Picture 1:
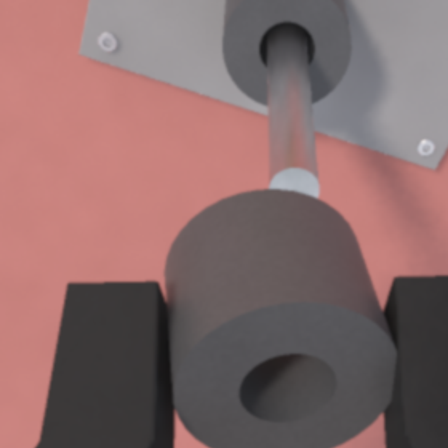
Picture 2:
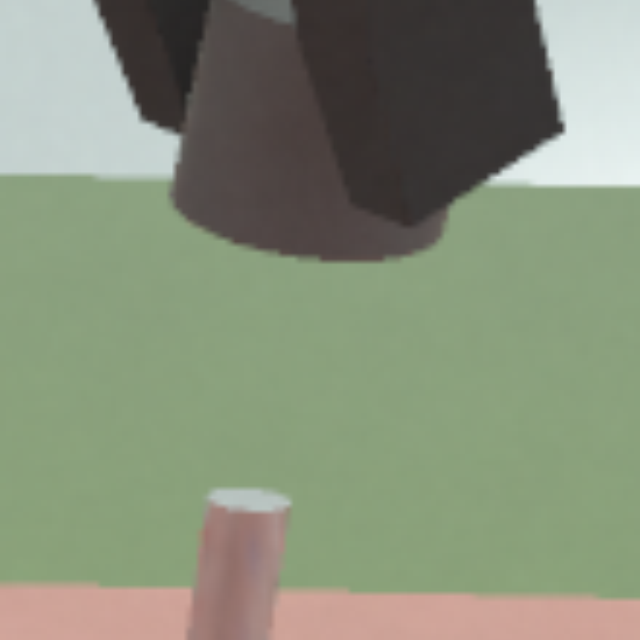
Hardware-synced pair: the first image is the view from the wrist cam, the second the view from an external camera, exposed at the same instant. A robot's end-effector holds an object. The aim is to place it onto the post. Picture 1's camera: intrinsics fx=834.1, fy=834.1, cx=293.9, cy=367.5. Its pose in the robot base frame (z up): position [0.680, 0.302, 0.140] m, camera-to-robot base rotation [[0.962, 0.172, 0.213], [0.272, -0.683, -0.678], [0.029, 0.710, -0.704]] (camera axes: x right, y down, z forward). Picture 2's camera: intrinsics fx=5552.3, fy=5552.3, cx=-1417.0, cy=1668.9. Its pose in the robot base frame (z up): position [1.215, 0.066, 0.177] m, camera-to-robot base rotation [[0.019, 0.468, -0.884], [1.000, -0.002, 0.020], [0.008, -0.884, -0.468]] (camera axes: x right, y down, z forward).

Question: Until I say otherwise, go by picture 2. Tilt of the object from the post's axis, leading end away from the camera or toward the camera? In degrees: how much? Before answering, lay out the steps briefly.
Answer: If it were straight, the object would be seen about 78° from end-on
It's seen about 71° from end-on
Its rear end leans 78 - 71 = 7° toward the camera, so its leading end points away from the camera
Answer: away, 7°

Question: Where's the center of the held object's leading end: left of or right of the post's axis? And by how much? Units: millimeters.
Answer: right, 1.2 mm

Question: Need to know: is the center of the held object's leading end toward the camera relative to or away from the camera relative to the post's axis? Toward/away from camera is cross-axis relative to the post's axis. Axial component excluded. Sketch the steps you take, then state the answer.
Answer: Picture 2: leading end at (305, 214), post at (248, 499)
Picture 1: leading end at (263, 272), post at (294, 189)
Let g be the gap along the axis, d the offset away from picture 2's camera, and s the offset to the right in picture 2
s ≈ 1.2 mm
In picture 2 it looks 26.3 mm out along the axis: 0.97 g + 0.26 d = 26.3
In picture 1 it looks -4.4 mm across the axis (right is positive): -0.8 d + 0.6 s = -4.4
Solving: g = 25.4 mm, d = 6.4 mm
Answer: away
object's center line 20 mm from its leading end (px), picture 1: (287, 385)
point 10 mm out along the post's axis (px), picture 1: (296, 228)
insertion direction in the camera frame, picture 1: [-0.03, -0.71, 0.70]
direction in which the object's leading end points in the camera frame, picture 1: [-0.16, -0.70, 0.69]
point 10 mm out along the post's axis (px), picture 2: (264, 394)
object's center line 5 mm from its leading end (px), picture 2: (317, 161)
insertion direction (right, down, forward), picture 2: [-0.01, 0.88, 0.47]
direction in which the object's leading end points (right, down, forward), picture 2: [-0.04, 0.82, 0.57]
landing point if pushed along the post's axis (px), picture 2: (264, 482)
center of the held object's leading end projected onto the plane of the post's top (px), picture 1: (263, 164)

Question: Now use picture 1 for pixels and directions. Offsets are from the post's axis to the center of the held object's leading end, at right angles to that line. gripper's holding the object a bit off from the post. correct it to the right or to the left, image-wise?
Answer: to the right

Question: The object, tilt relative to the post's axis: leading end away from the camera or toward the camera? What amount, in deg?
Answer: 0°
